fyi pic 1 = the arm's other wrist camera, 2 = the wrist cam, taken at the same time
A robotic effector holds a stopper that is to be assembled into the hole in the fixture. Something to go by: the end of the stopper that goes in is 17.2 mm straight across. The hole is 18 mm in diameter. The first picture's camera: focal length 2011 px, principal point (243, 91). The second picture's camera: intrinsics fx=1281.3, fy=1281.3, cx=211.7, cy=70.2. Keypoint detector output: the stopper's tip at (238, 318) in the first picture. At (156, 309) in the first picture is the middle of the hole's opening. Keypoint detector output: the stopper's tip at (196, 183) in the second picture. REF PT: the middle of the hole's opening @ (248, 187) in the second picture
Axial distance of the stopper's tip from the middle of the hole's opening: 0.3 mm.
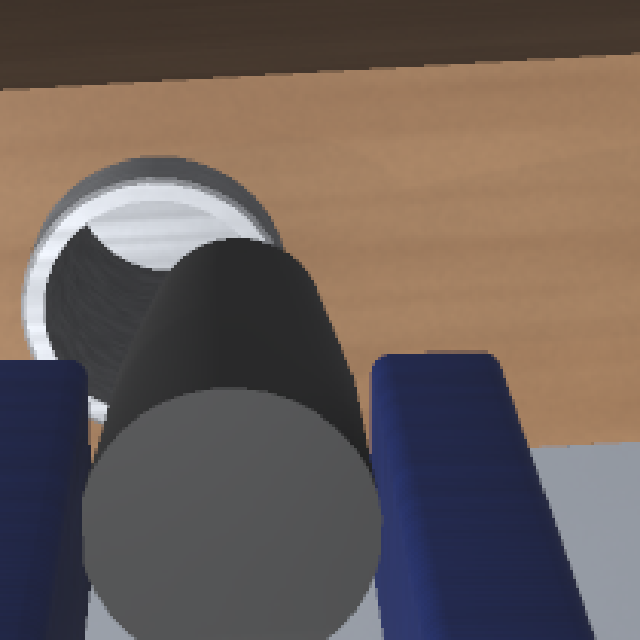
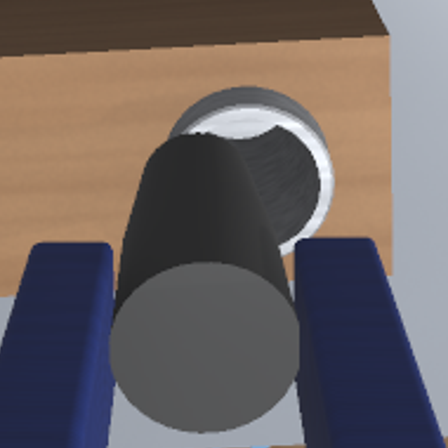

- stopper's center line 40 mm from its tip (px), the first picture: (230, 531)
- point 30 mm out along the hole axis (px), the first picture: (144, 454)
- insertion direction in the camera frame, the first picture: [-0.02, -0.21, 0.98]
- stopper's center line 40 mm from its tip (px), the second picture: (205, 349)
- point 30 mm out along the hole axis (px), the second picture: (259, 303)
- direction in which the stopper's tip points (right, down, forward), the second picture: [-0.03, -0.31, 0.95]
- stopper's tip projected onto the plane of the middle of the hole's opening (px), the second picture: (196, 182)
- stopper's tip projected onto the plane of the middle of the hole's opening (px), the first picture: (238, 317)
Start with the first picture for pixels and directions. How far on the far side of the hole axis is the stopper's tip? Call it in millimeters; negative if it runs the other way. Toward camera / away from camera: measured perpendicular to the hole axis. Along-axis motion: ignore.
+0.5
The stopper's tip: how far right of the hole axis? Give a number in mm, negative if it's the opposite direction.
+6.5
